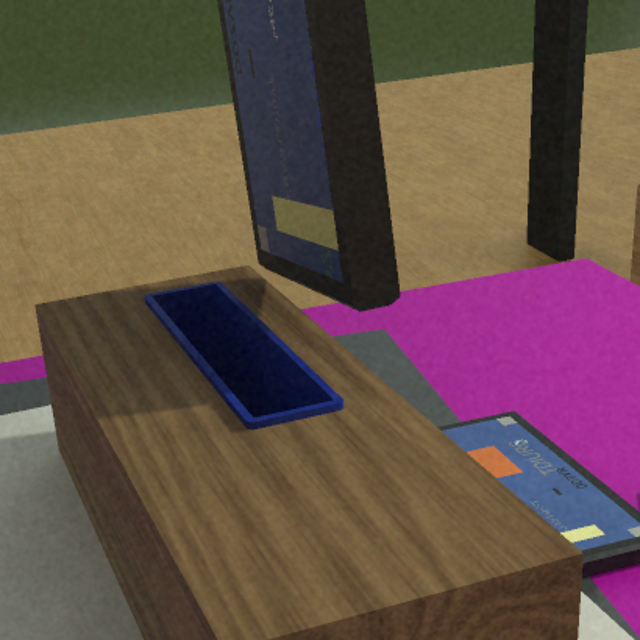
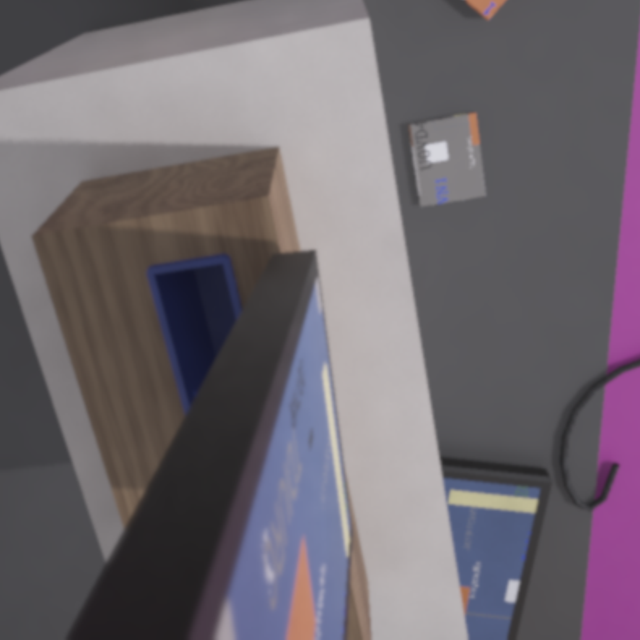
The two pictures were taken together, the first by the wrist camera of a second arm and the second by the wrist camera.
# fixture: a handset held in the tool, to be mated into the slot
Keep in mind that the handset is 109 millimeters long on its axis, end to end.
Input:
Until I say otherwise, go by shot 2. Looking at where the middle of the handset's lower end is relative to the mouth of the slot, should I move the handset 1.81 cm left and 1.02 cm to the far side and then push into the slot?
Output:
Not yet. Tilt the handset's rear end 4.7° right and 9.0° to the far side, pivoting on its tip. Twist it 2.6° counterclockwise, as seen from its rear end. Then make that move, and push it straight in.
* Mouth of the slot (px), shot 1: (231, 341)
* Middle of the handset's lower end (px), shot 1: (322, 285)
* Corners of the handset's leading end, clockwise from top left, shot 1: (267, 269), (292, 264), (390, 305), (360, 311)
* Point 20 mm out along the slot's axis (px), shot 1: (223, 239)
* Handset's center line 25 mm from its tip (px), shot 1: (303, 154)
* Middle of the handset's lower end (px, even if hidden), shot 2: (314, 393)
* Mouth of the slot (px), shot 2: (223, 407)
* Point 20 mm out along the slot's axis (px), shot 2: (210, 468)
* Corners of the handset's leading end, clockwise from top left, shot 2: (281, 258), (310, 255), (345, 522), (318, 523)
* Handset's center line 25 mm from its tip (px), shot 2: (302, 453)
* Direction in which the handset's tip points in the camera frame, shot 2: [0.14, -0.18, 0.97]
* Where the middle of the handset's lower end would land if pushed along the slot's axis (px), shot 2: (314, 377)
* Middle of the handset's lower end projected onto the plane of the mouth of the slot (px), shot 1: (323, 314)
